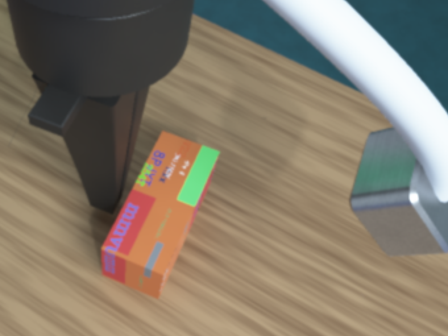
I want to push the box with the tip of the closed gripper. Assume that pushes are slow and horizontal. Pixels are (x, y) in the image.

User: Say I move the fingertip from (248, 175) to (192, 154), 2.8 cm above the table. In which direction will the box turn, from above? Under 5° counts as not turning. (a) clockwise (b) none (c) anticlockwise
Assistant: c
